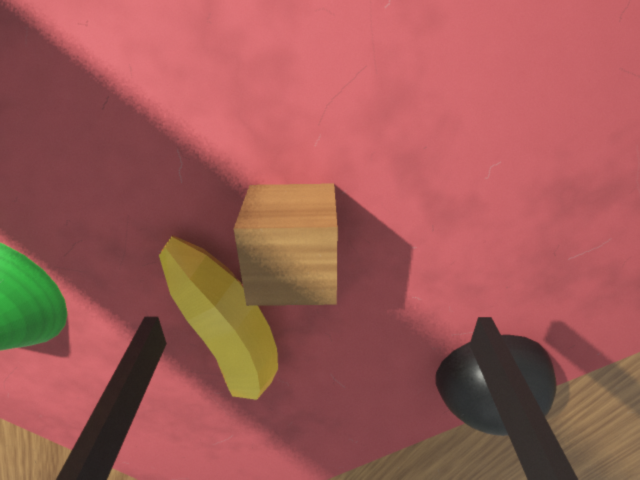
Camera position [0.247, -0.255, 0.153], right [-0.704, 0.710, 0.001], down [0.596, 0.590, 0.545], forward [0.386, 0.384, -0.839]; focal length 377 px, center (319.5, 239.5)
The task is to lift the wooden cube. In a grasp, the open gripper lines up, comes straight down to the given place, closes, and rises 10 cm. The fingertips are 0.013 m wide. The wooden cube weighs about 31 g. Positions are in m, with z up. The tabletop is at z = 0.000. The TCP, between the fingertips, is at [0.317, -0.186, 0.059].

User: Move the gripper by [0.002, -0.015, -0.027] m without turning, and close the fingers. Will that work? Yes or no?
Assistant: Yes

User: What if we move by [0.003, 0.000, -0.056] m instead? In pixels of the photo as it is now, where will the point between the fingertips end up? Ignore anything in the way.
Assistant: [314, 244]

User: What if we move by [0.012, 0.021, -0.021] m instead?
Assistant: [334, 329]
